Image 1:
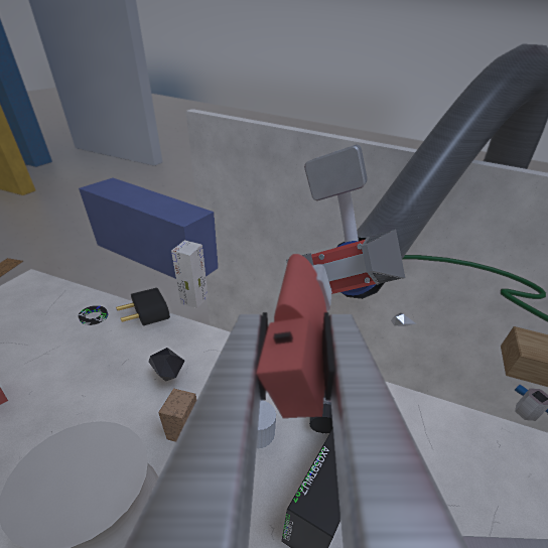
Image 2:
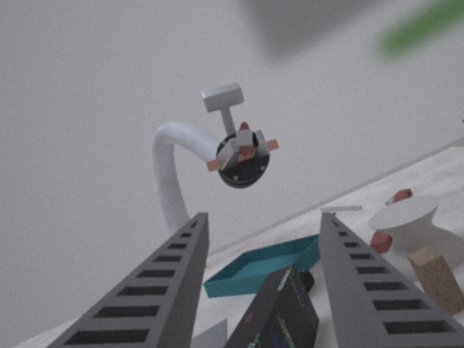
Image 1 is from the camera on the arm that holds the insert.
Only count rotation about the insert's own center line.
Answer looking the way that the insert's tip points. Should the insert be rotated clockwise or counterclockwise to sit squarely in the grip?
Clockwise

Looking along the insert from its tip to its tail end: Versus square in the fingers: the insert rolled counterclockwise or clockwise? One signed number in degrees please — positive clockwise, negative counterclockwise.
17

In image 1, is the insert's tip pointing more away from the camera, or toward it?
Away

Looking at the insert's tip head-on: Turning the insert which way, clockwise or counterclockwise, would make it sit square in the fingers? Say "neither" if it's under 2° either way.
Counterclockwise

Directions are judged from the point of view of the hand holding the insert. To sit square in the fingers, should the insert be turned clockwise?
Yes
